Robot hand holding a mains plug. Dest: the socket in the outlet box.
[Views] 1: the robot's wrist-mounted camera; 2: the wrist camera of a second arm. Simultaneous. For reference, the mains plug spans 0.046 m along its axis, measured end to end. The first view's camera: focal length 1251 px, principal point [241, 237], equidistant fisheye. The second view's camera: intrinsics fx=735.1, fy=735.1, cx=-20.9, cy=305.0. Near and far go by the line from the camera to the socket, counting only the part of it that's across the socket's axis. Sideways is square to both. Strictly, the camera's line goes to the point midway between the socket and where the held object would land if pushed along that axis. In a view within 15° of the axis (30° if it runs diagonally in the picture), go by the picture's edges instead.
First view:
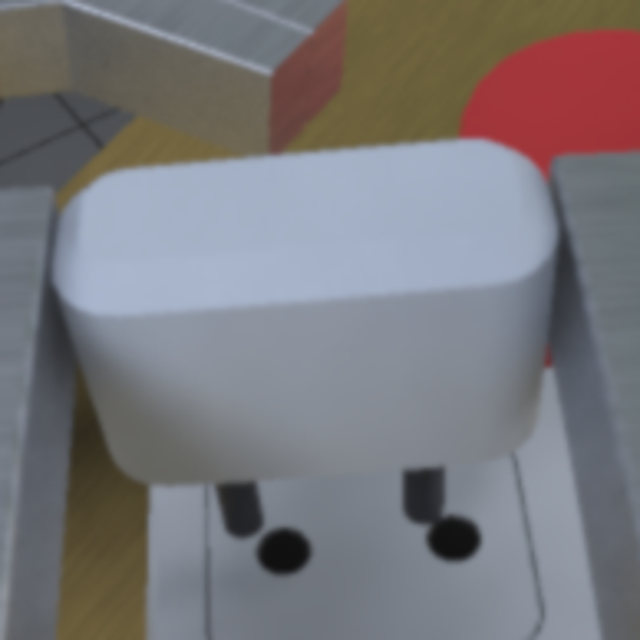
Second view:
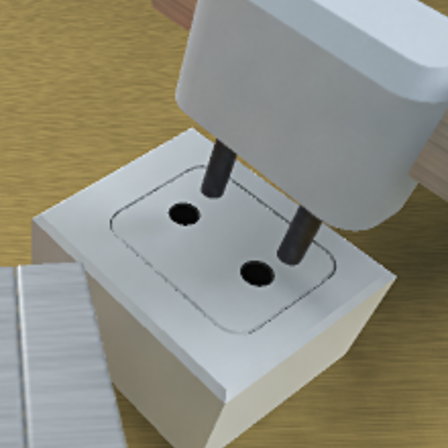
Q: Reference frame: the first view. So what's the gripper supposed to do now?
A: Tilt the mains plug's tail end 2 deg right, pivoting on its bottom. Shift the mains plug 3.8 mm right and 1.2 mm away from the camera. Then push it straight in.
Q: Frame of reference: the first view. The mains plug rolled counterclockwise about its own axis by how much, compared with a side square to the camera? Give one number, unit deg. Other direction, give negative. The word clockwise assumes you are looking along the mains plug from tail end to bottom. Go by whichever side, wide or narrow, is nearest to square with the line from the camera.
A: -2
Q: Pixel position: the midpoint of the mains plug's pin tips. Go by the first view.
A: [333, 517]
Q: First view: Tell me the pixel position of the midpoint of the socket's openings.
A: [369, 545]
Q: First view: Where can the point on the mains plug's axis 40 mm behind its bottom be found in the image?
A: [305, 255]
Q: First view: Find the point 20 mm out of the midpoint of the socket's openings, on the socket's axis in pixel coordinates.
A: [369, 441]
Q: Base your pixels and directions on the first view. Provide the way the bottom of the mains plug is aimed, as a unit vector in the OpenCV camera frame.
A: [0.12, 0.70, 0.71]
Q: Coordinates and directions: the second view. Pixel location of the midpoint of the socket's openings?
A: [219, 242]
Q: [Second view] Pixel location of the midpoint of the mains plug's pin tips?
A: [248, 223]
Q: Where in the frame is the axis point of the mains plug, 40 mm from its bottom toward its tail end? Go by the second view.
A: [329, 31]
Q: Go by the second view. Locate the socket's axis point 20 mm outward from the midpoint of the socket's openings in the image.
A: [244, 165]
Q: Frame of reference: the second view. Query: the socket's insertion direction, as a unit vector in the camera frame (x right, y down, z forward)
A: [0.05, 0.59, 0.81]
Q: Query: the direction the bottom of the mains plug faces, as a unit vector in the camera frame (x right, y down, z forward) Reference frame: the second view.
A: [0.03, 0.56, 0.83]
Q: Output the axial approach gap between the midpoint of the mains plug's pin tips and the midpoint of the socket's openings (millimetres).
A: 8.1 mm
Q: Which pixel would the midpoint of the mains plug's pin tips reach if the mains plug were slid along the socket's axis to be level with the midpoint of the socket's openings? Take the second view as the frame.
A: [238, 252]
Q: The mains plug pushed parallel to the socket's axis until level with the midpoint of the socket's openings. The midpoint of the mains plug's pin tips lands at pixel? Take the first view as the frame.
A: [335, 555]
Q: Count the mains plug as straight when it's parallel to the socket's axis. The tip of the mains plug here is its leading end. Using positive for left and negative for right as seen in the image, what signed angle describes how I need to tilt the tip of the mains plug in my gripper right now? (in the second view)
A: -2°
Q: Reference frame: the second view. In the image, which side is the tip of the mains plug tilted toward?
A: Left
